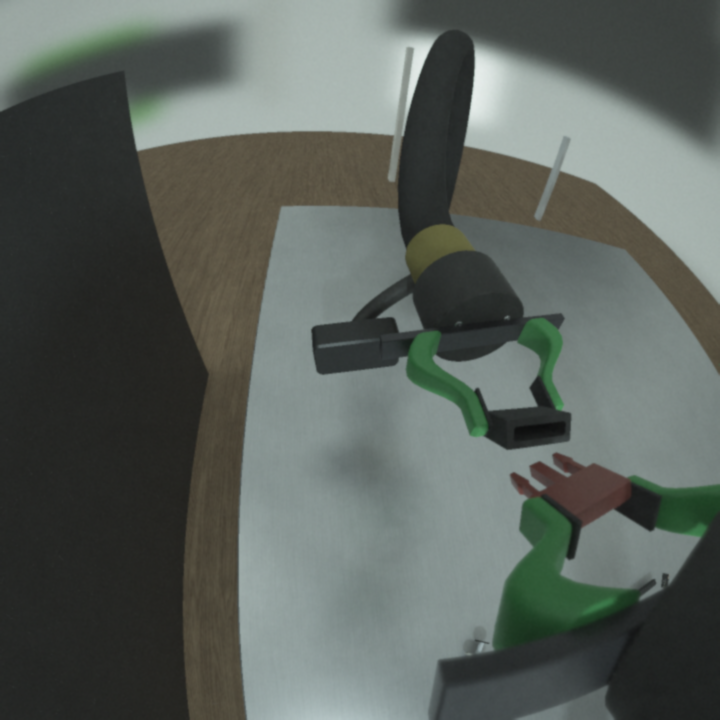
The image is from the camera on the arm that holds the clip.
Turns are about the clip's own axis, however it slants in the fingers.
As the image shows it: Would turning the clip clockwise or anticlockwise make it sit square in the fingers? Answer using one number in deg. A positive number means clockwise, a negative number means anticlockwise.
17
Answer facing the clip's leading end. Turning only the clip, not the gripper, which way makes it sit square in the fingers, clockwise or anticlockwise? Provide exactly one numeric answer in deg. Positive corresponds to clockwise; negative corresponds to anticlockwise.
-17
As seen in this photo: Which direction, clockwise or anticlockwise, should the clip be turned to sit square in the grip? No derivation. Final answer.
clockwise
